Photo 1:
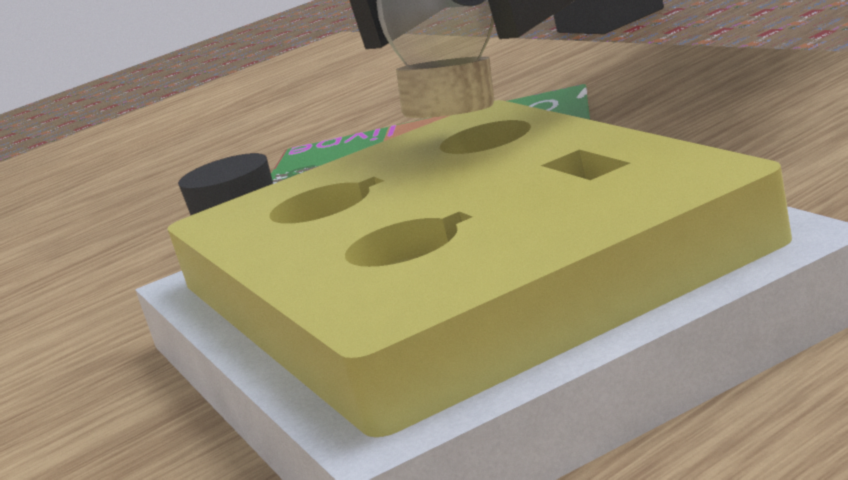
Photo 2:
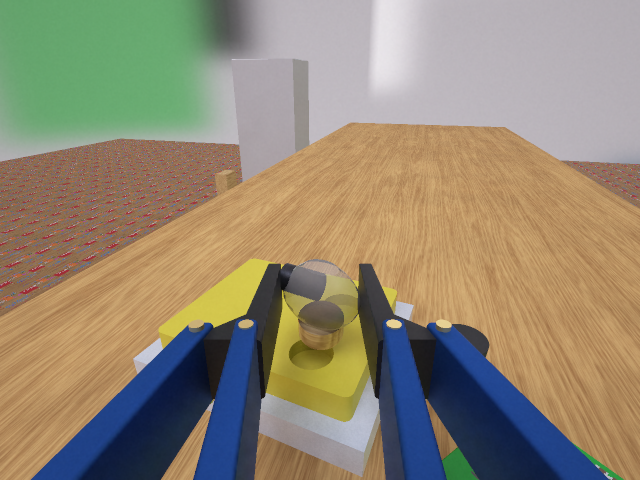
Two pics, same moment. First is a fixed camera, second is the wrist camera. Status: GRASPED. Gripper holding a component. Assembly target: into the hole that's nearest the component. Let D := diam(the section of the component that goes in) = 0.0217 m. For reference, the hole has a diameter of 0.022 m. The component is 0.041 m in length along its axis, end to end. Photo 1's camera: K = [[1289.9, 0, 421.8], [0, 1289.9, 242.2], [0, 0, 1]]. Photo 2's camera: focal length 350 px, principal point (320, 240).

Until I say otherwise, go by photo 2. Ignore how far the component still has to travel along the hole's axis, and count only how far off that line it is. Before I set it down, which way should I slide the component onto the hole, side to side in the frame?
Left

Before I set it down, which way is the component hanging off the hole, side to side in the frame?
Right

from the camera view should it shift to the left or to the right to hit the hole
to the left

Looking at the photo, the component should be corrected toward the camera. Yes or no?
Yes

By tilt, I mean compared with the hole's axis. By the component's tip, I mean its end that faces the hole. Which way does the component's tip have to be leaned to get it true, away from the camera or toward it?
Toward

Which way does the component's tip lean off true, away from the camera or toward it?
Away
